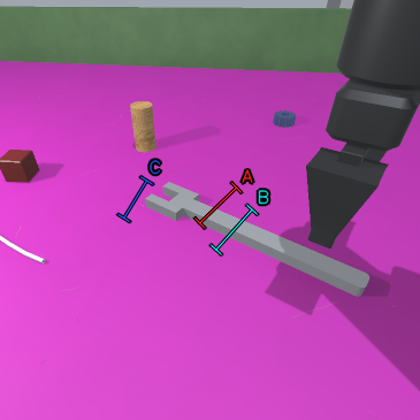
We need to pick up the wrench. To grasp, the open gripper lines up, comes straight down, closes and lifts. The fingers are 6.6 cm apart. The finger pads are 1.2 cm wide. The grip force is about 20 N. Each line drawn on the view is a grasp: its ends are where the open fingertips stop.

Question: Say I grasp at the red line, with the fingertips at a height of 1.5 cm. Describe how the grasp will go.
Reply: The fingers miss it, and close on air.
